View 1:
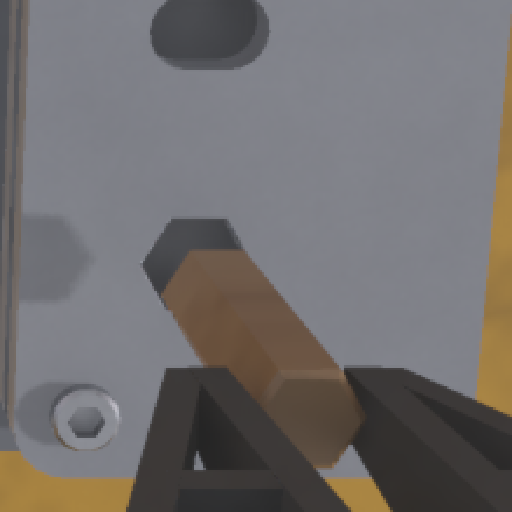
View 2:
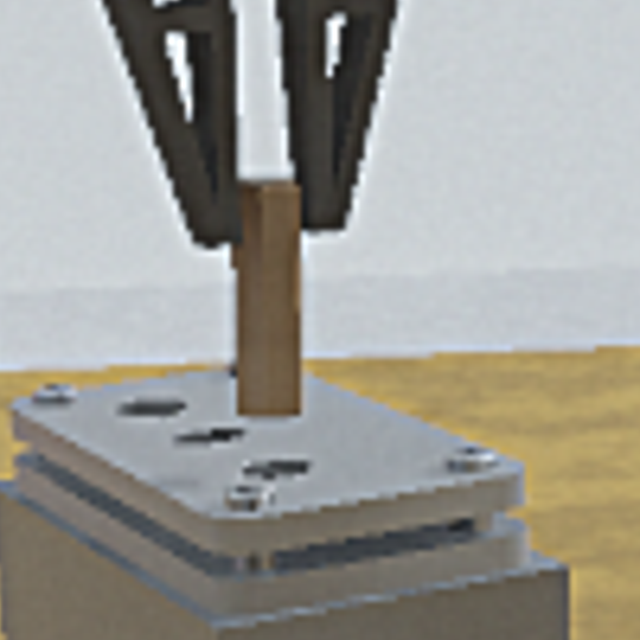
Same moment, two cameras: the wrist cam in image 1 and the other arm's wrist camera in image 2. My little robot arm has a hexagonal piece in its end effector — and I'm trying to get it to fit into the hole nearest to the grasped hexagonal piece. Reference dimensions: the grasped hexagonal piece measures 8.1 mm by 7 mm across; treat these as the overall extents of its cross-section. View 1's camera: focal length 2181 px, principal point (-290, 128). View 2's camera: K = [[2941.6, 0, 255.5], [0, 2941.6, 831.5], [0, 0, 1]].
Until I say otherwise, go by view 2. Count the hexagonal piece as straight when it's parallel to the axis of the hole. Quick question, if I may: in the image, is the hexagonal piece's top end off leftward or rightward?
It is off 2° rightward.

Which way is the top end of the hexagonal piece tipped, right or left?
It's tipped right.

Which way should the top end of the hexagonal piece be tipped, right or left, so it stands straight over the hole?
It should be tipped left.
